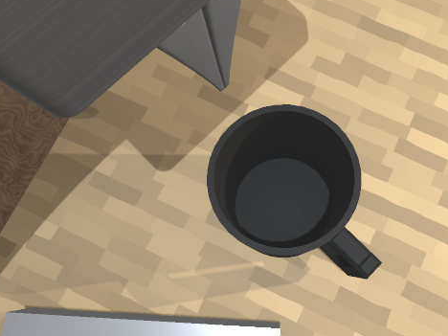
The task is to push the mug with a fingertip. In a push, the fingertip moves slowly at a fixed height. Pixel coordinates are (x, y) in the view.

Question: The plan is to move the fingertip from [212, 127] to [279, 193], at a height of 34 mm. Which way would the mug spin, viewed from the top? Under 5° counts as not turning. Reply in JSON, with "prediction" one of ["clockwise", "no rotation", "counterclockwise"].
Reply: {"prediction": "no rotation"}
